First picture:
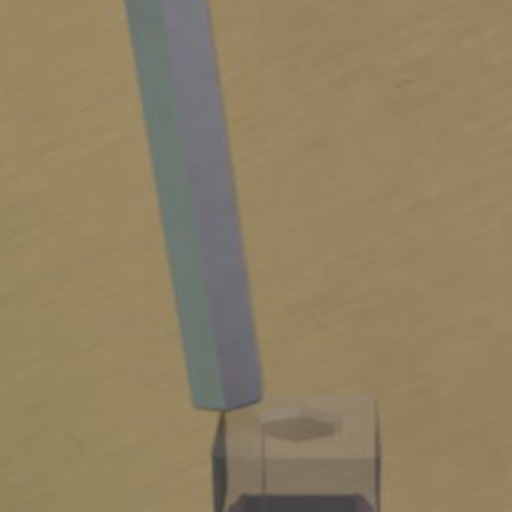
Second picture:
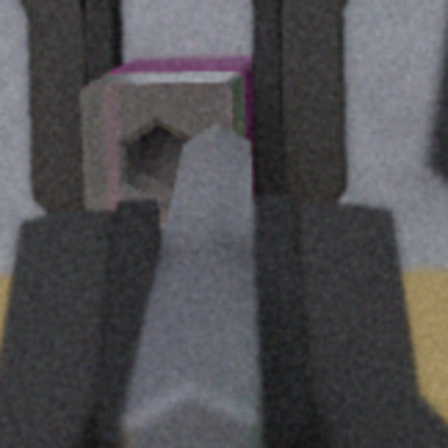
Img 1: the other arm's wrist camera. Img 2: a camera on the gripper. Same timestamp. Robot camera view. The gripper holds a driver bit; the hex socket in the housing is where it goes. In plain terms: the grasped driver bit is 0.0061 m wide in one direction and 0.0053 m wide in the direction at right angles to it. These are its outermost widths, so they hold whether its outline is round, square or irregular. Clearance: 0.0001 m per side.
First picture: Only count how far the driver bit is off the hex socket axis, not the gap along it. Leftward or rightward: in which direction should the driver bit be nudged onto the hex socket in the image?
Rightward
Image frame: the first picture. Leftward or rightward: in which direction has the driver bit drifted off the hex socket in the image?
Leftward
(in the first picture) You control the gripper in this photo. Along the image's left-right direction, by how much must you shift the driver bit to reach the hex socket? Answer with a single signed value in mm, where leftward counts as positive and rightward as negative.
-5 mm
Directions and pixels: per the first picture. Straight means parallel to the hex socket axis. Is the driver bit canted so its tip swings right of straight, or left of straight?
Right
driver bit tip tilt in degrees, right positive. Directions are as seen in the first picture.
6
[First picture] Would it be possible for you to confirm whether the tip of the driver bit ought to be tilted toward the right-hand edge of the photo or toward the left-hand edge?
It ought to be tilted toward the left-hand edge.
